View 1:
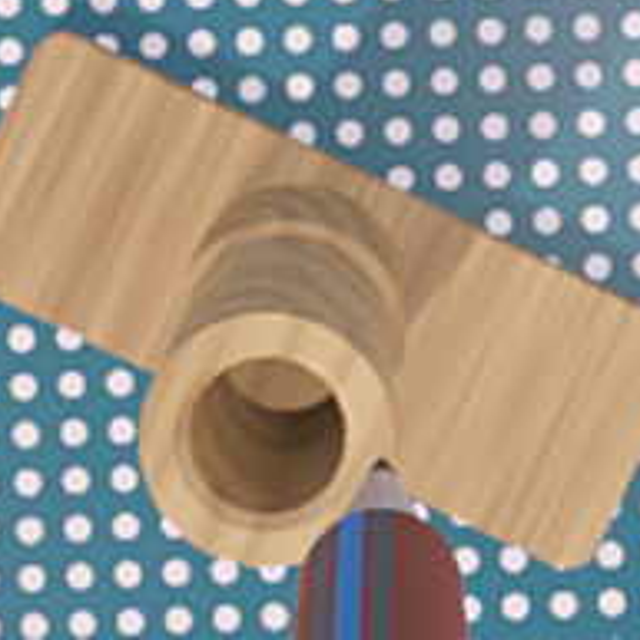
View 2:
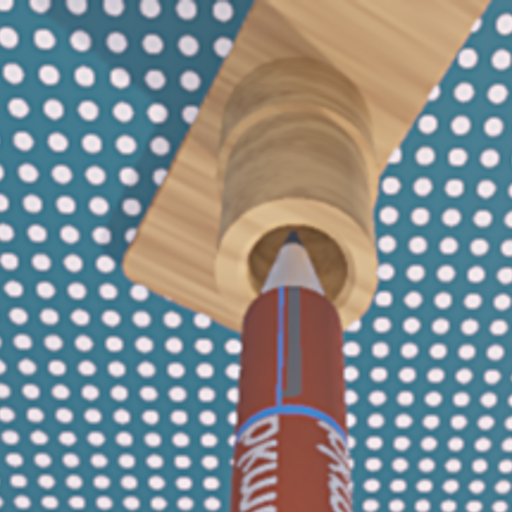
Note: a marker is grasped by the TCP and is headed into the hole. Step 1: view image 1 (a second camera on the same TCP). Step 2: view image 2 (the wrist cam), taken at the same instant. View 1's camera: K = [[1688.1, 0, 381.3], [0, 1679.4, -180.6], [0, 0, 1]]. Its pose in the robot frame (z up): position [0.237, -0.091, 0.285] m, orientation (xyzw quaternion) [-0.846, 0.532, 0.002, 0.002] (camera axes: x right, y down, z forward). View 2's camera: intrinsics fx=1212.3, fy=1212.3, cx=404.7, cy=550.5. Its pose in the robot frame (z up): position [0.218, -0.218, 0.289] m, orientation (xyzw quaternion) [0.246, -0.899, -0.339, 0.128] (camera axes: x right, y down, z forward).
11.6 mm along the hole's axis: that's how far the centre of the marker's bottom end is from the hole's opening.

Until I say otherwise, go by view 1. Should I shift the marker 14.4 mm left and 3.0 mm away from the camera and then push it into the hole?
Yes. It's already straight, so go ahead.
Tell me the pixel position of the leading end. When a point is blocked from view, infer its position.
(382, 464)
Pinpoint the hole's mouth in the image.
(266, 440)
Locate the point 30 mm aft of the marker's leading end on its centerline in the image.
(381, 576)
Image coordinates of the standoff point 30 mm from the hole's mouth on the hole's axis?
(246, 541)
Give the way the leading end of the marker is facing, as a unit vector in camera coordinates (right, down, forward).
[0.00, 0.00, 1.00]
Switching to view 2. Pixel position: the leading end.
(293, 234)
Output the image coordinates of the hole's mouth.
(297, 274)
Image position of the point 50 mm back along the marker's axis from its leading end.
(291, 389)
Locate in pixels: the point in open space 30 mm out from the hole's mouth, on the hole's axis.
(296, 357)
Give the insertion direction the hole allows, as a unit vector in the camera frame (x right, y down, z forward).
[-0.06, -0.67, 0.74]
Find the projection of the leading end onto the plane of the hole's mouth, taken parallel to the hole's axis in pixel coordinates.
(293, 205)
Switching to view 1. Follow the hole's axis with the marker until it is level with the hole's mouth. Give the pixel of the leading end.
(382, 429)
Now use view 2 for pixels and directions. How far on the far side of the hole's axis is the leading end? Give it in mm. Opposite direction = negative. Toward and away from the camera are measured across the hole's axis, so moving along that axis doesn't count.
-14.7
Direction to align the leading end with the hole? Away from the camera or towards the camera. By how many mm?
away, 14.7 mm
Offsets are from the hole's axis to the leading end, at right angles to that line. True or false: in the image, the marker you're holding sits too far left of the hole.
True
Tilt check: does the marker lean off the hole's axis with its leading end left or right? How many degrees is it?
0 degrees
